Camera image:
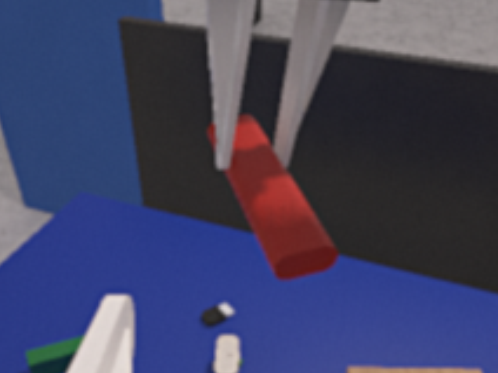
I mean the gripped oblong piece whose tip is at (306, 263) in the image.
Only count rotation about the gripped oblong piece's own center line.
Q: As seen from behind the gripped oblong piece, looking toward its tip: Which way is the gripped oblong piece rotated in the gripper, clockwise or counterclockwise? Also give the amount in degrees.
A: clockwise, 13°
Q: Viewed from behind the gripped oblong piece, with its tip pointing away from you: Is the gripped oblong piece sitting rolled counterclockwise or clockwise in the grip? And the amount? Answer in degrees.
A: clockwise, 13°
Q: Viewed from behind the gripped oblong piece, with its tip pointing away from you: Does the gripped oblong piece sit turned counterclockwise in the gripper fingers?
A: no
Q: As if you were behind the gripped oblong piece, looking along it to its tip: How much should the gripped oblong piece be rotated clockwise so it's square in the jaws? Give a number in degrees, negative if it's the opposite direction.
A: -13
